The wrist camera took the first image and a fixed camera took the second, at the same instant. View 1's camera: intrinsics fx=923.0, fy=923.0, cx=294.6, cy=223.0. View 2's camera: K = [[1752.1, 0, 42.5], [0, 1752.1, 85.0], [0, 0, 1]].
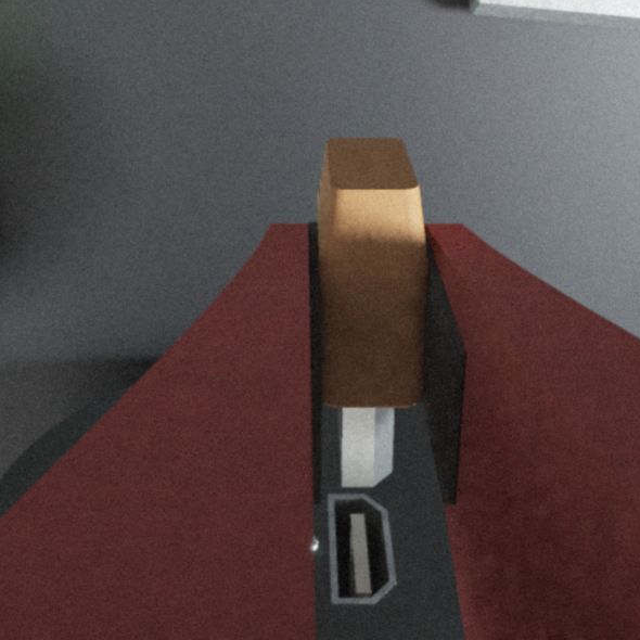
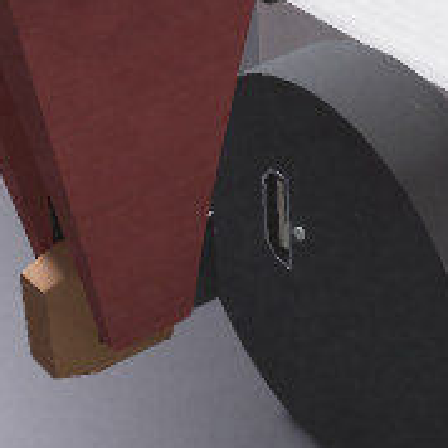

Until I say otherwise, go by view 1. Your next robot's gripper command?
It's lined up and straight, so slide it straight in.
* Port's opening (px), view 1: [360, 544]
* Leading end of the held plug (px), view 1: [363, 442]
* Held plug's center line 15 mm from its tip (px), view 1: [366, 297]
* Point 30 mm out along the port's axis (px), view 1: [367, 265]
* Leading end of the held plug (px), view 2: [207, 247]
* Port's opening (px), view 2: [277, 216]
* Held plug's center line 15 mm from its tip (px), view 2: [117, 289]
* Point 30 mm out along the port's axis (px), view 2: [97, 298]
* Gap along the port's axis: 1.19 cm
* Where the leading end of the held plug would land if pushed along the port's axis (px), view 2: [277, 216]
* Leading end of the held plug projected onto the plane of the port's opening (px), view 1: [360, 544]
